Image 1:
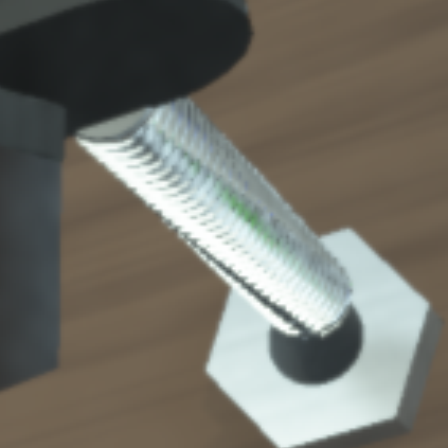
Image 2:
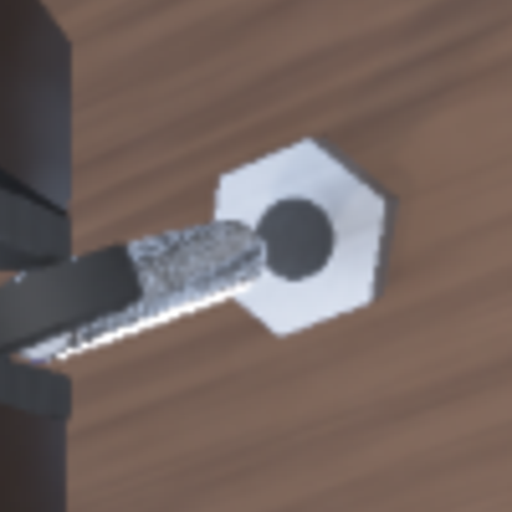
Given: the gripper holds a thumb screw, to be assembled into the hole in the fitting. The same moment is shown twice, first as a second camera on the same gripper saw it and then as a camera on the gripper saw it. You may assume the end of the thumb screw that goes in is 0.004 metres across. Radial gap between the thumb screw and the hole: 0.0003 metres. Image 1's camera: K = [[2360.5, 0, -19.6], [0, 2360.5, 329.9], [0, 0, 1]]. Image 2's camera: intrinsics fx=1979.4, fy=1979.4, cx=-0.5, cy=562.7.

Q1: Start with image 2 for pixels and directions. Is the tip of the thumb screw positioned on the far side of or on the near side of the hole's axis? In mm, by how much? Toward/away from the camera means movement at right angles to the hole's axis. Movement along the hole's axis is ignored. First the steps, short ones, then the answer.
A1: Image 2: tip at [231, 255], hole at [294, 239]
Image 1: tip at [310, 296], hole at [315, 338]
Let g be the gap along the axis, d the offset away from image 2's camera, and s the offset downward in image 2
s ≈ -0.2 mm
In image 2 it looks 3.4 mm out along the axis: 0.3 g + 0.95 d = 3.4
In image 1 it looks 1.4 mm out along the axis: 0.37 g - 0.54 d + 0.75 s = 1.4
Solving: g = 6.4 mm, d = 1.5 mm
Final answer: far side, 1.5 mm
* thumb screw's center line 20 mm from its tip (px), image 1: [161, 145]
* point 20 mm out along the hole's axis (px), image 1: [177, 205]
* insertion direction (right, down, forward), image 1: [0.40, 0.26, 0.88]
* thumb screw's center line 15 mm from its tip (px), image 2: [129, 286]
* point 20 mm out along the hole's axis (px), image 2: [170, 277]
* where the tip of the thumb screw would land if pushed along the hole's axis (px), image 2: [268, 244]
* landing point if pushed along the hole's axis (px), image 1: [348, 334]
